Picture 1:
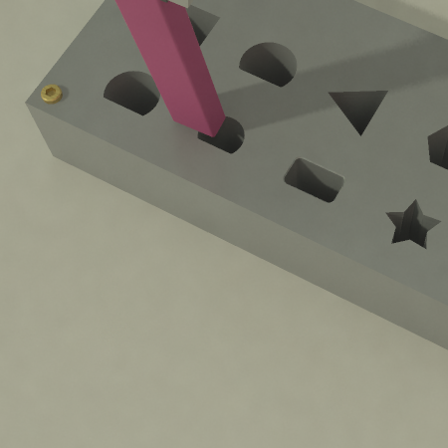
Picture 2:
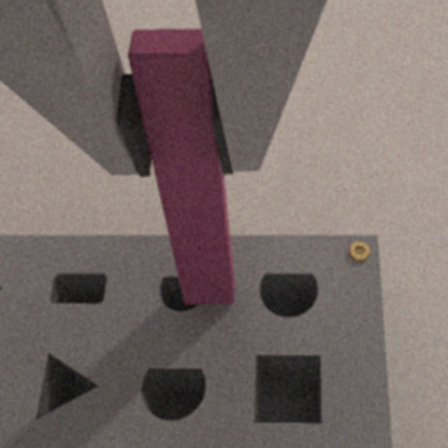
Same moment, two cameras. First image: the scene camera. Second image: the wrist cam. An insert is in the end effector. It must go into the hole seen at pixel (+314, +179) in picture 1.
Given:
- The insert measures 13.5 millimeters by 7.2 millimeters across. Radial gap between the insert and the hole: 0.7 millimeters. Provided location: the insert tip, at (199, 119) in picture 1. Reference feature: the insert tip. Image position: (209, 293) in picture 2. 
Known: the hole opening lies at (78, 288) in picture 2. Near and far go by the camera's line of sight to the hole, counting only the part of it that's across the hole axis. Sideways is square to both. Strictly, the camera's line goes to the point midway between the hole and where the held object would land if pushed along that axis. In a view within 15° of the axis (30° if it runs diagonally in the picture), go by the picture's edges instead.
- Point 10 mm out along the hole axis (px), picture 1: (314, 160)
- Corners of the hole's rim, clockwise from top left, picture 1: (297, 155), (346, 178), (331, 203), (282, 180)
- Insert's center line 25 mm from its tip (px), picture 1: (178, 70)
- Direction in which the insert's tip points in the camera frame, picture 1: [0.09, 0.31, 0.95]
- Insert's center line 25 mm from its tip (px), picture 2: (201, 244)
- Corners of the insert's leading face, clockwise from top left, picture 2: (188, 283), (232, 283), (232, 303), (186, 303)
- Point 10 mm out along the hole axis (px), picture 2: (67, 274)
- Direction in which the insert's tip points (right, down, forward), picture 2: [0.01, 0.61, 0.79]
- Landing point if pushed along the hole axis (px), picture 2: (210, 294)
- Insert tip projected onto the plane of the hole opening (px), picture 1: (199, 120)
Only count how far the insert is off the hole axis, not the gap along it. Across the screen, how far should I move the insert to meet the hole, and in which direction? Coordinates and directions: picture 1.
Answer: 29.0 mm to the right
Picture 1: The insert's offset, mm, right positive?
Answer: -29.0 mm
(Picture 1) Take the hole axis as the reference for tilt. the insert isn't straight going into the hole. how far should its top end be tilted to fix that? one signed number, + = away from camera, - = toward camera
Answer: +4°
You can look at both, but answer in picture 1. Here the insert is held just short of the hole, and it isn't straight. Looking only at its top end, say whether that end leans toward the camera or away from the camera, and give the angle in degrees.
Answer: Toward the camera, 4°
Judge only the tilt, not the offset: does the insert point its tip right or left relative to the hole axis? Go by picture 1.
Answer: Right
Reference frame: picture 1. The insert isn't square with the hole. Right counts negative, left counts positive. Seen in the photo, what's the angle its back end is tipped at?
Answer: 5°
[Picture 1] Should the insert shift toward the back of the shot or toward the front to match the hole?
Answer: Toward the front
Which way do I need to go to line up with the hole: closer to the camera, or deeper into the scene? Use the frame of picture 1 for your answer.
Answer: Closer to the camera.
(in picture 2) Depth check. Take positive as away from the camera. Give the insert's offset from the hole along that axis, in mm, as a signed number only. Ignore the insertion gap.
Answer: -20.9
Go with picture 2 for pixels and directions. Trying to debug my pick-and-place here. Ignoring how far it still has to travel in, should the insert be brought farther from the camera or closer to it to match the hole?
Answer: Farther
